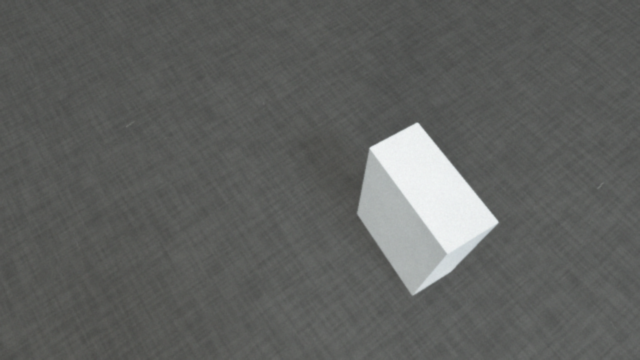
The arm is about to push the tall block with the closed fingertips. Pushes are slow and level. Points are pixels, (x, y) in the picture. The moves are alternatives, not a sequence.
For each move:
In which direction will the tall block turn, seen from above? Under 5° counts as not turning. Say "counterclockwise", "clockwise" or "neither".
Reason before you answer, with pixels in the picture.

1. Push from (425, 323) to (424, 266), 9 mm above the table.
Center of mass: (414, 217)
Looking along the push, its line passes 12 mm right of the center of mass.
Pushing on the right turns it counterclockwise.
Answer: counterclockwise

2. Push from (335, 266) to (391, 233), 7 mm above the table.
Center of mass: (414, 217)
Looking along the push, its line passes 7 mm left of the center of mass.
Pushing on the left turns it clockwise.
Answer: clockwise
